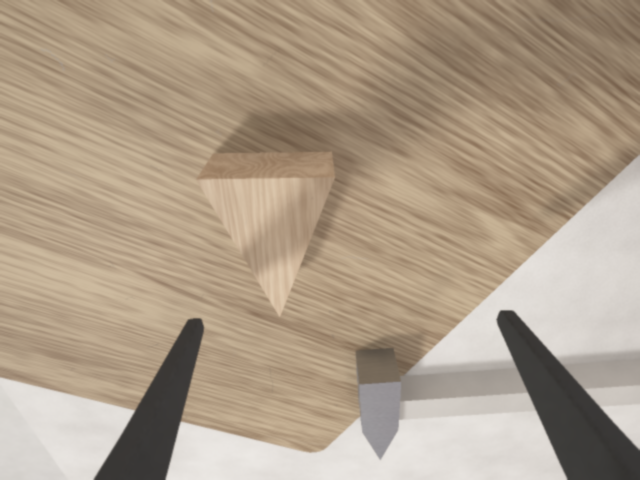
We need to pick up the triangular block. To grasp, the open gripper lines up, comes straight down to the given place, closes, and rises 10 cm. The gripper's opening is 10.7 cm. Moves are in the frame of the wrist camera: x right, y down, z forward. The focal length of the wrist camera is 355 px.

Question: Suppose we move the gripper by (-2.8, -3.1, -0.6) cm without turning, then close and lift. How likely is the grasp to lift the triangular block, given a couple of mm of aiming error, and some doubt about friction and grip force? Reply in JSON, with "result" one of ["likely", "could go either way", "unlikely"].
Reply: {"result": "could go either way"}

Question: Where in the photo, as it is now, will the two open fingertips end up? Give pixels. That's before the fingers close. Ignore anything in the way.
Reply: (117, 238) and (425, 230)

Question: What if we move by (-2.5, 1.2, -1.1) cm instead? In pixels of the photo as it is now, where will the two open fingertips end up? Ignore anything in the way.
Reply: (116, 366) and (437, 358)

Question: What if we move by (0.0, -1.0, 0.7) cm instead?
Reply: (209, 293) and (488, 286)

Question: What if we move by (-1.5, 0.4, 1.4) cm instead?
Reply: (178, 325) and (444, 318)

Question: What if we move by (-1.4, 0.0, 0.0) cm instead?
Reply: (164, 323) and (458, 315)

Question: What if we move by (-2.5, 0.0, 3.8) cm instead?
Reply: (176, 304) and (404, 298)

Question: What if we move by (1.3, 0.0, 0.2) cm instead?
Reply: (240, 321) and (529, 314)
